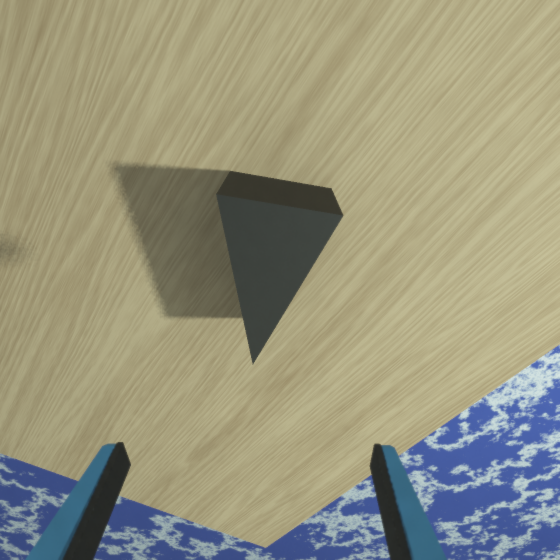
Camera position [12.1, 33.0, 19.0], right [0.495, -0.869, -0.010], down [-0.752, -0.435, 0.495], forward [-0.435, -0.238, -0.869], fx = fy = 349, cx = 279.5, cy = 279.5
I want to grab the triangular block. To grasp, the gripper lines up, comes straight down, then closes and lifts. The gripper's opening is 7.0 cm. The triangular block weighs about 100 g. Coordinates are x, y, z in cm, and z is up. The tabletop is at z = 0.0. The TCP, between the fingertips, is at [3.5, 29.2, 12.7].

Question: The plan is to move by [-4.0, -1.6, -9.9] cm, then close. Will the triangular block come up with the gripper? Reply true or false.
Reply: true

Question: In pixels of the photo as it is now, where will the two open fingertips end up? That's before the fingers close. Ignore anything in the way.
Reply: [198, 343] and [316, 344]

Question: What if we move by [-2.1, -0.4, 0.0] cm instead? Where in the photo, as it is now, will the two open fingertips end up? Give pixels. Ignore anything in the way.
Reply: [119, 491] and [340, 493]

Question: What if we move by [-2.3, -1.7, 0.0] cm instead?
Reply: [156, 506] and [370, 507]

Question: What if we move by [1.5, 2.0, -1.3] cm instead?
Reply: [95, 362] and [337, 362]

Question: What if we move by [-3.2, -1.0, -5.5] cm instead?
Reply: [173, 387] and [321, 388]
